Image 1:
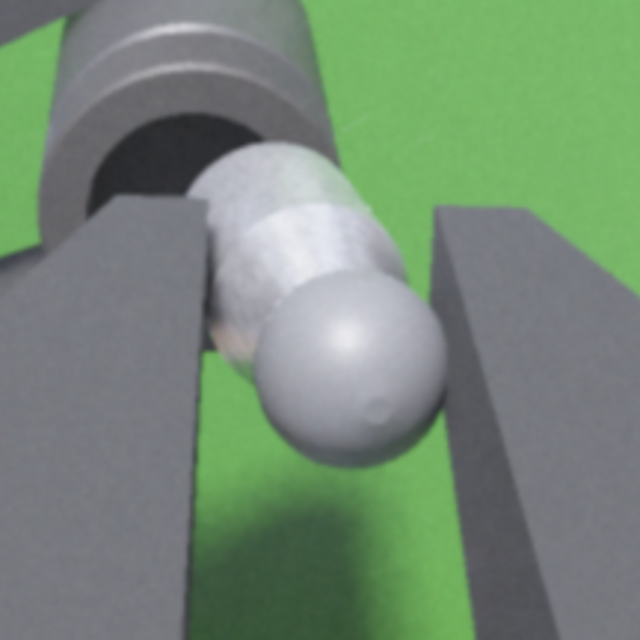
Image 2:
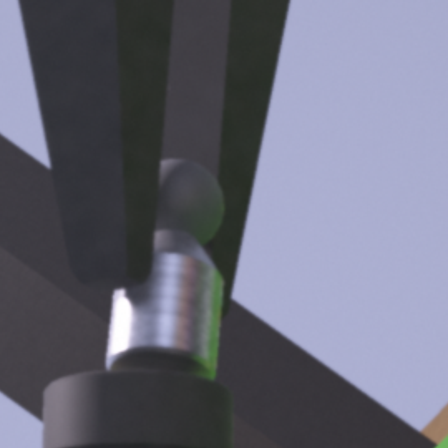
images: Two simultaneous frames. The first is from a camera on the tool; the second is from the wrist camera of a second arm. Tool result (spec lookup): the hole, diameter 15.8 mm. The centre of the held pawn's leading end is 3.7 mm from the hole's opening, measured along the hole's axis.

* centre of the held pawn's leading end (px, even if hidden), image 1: [266, 232]
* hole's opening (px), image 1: [192, 212]
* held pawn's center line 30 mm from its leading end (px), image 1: [375, 405]
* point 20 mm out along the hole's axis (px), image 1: [195, 322]
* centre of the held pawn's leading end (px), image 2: [160, 373]
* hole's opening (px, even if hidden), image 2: [138, 392]
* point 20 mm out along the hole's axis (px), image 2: [141, 238]
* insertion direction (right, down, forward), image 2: [-0.02, 0.98, -0.21]
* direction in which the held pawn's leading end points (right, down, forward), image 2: [-0.10, 0.93, -0.37]
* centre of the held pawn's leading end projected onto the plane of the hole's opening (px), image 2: [159, 401]
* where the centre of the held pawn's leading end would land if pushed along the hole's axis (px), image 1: [264, 213]
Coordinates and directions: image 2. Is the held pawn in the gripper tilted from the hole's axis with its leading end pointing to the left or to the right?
left
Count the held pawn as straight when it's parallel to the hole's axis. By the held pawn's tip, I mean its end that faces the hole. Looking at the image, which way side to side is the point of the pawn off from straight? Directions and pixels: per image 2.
Left
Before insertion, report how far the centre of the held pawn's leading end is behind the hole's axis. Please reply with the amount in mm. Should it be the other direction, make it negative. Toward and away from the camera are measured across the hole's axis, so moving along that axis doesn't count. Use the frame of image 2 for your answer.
5
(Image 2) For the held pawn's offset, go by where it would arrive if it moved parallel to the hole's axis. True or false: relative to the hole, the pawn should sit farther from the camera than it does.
False
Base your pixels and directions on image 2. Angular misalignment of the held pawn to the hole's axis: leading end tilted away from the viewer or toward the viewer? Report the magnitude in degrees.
toward, 9.4 deg
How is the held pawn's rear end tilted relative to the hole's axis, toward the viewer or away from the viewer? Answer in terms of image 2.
away
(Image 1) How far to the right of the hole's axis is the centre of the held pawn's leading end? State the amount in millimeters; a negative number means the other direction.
5
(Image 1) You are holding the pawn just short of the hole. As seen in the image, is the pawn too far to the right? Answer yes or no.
Yes
